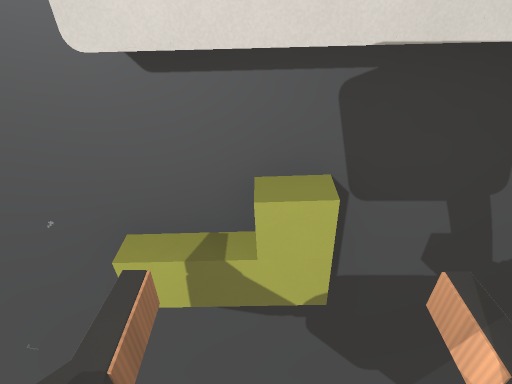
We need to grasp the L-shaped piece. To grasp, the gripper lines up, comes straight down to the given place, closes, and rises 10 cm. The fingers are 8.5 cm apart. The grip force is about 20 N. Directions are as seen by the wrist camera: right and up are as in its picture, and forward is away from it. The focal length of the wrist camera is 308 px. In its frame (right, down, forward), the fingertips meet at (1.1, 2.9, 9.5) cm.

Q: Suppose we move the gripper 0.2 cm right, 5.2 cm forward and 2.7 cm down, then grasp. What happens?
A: The fingers miss it, and close on air.

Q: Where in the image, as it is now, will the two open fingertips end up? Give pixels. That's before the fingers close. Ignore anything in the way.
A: (195, 310) and (374, 311)

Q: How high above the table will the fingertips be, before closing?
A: 1.2 cm

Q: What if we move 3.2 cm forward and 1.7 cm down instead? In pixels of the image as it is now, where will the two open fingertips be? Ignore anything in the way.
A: (180, 305) and (388, 306)

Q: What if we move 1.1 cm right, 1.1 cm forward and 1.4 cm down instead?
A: (198, 318) and (447, 319)

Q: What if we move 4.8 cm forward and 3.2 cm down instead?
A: (189, 324) and (373, 325)

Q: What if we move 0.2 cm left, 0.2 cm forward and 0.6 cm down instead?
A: (152, 303) and (423, 305)

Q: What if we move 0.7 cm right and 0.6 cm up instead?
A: (177, 266) and (455, 267)

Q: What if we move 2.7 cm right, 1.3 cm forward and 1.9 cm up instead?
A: (244, 221) and (489, 221)
